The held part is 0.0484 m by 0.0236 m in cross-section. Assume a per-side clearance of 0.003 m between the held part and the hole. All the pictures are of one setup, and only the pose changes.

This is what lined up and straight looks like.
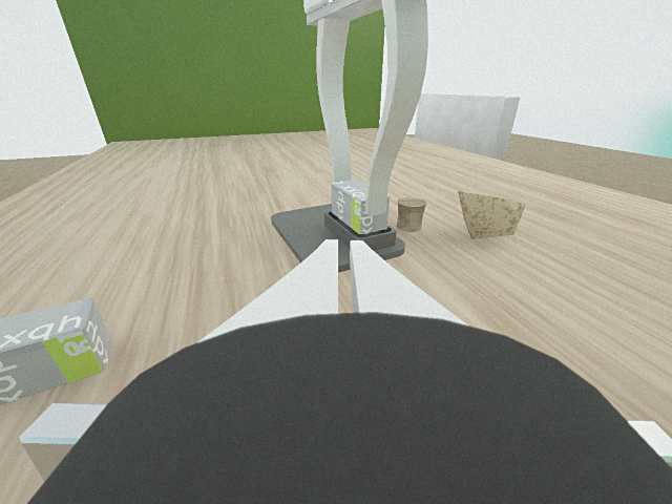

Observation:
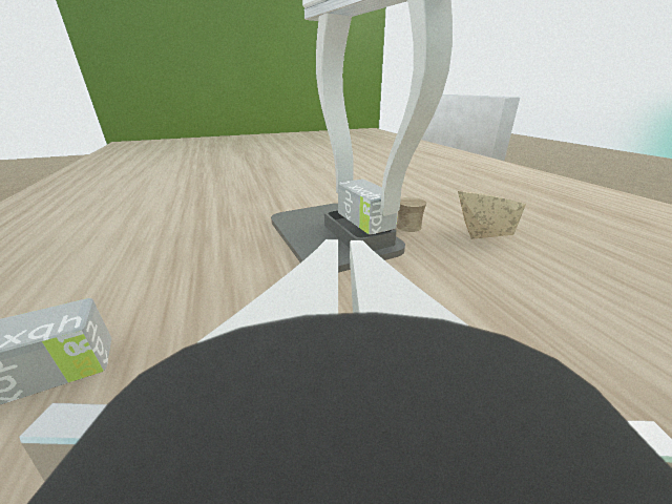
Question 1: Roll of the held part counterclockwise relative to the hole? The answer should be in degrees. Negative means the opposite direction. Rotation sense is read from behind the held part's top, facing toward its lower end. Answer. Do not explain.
1

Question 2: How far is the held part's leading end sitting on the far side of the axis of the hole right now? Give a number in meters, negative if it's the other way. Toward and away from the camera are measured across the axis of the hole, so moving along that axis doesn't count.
-0.0023

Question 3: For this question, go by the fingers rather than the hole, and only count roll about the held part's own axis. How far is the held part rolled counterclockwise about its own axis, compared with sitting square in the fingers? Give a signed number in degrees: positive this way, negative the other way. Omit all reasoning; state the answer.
-7

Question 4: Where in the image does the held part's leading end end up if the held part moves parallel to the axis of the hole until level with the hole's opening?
(365, 222)

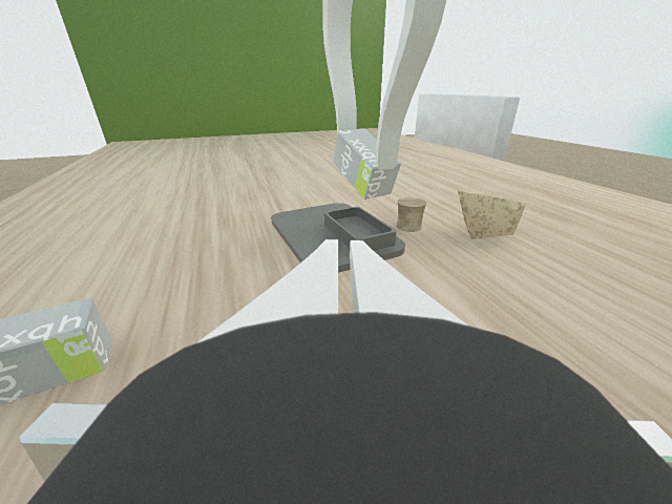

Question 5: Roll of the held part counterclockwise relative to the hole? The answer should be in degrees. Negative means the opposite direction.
3

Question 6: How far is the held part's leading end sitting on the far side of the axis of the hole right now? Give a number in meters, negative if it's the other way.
0.0056

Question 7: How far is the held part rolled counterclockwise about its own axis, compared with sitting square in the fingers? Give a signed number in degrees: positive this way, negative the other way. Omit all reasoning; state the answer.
3

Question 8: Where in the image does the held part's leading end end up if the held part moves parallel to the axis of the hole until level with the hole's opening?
(359, 218)

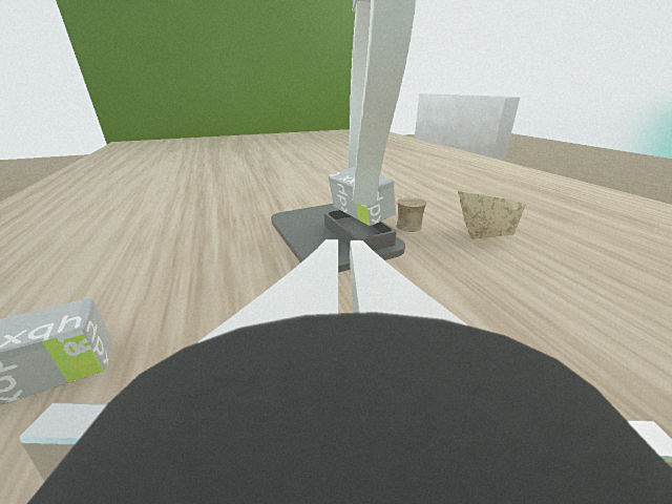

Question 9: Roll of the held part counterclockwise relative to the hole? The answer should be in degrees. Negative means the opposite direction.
6

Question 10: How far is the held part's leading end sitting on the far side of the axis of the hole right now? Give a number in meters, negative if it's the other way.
-0.0061

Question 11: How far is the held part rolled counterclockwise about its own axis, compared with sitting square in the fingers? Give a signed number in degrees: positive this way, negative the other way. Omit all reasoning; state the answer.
29

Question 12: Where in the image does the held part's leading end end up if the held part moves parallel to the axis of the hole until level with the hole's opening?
(362, 224)

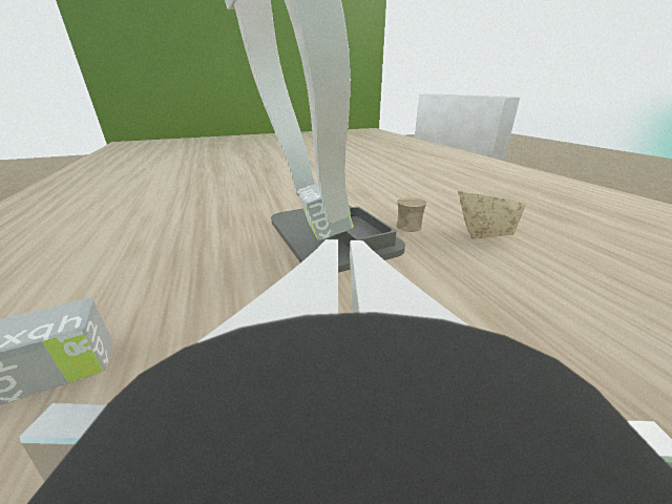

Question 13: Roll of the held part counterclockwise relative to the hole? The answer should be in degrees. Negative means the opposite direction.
-12

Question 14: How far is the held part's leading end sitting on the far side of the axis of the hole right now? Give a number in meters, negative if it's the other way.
-0.0261

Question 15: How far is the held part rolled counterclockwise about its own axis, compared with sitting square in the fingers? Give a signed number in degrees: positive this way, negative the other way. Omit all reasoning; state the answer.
-10

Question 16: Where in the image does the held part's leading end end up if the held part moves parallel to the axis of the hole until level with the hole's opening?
(329, 235)

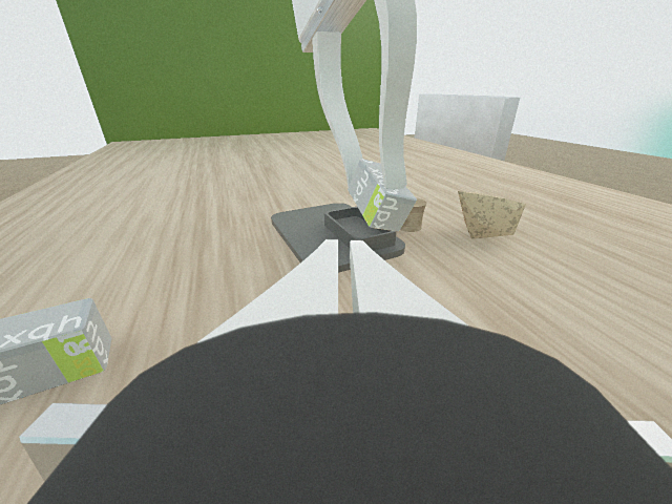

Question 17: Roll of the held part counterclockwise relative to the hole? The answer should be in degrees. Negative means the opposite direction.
-8

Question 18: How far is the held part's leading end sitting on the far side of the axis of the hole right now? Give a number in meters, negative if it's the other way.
-0.0164

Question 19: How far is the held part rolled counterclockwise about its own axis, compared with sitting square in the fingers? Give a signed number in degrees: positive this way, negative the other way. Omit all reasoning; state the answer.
1

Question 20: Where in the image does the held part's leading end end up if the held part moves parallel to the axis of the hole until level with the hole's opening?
(370, 230)

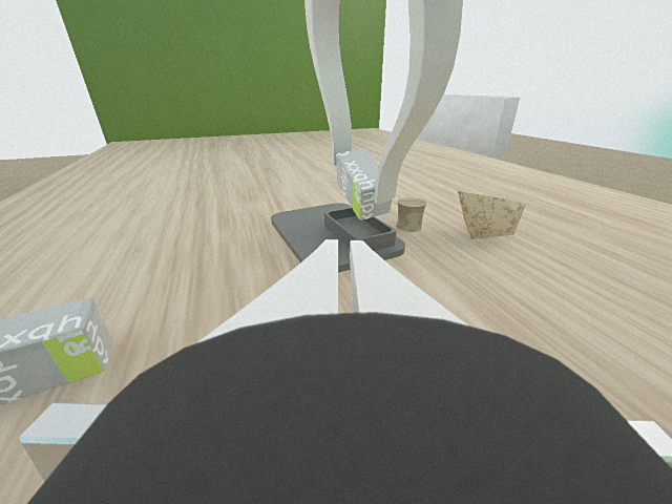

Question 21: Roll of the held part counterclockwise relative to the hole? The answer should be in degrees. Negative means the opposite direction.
-7

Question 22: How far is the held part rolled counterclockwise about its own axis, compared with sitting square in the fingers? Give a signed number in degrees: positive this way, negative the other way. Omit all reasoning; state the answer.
-11

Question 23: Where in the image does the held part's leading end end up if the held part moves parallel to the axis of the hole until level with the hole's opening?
(361, 221)

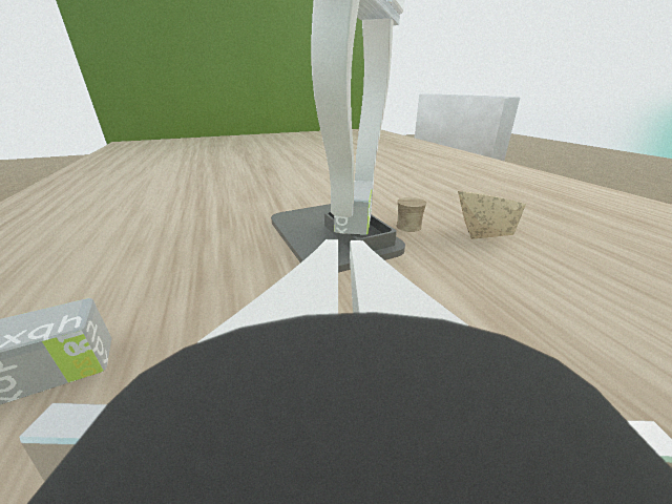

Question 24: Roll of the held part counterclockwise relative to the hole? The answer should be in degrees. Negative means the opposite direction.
-35

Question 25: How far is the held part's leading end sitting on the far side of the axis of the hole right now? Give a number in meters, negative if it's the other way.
-0.0024

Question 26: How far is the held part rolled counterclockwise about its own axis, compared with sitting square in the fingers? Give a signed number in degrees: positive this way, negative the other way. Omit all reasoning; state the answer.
11

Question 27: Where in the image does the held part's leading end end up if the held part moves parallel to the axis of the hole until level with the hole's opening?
(354, 222)
